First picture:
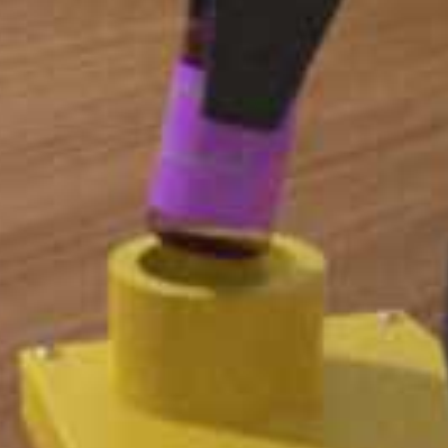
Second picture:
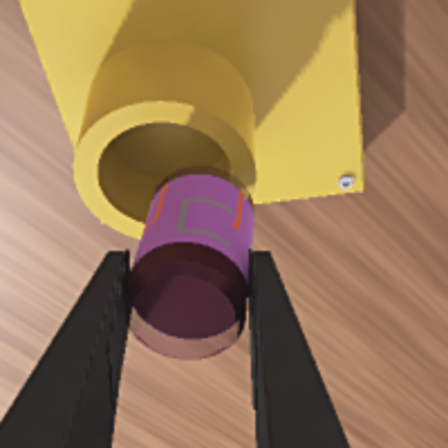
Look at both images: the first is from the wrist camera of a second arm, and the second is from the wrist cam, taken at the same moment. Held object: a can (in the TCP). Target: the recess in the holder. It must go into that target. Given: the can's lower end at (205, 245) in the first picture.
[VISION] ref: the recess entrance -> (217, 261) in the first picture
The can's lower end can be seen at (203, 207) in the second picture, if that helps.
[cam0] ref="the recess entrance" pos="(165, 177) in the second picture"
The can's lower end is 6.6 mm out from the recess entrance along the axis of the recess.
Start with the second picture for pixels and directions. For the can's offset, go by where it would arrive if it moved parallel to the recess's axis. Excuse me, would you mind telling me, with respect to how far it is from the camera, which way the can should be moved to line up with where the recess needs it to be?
Nearer the camera
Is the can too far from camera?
Yes
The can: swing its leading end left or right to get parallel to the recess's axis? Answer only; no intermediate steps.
Left
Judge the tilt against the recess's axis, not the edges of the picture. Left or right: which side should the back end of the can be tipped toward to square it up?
Right
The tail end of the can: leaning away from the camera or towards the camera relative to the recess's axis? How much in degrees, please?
11.2 deg towards
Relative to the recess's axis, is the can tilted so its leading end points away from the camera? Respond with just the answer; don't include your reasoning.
Yes
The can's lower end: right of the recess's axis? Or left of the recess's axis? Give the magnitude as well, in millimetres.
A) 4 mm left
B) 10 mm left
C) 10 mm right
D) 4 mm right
C
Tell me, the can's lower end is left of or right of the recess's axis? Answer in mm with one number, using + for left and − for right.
-10
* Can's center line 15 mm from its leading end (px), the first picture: (220, 171)
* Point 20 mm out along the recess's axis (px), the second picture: (160, 234)
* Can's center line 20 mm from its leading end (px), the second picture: (195, 253)
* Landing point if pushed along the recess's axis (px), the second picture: (204, 189)
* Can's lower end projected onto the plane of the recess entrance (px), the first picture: (205, 277)
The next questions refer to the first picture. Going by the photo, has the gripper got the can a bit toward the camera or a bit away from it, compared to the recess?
A bit toward the camera, 10 mm.
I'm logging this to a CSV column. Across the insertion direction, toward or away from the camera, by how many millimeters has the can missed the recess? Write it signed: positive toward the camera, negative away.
10
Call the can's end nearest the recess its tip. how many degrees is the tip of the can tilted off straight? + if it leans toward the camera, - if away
+5.8°
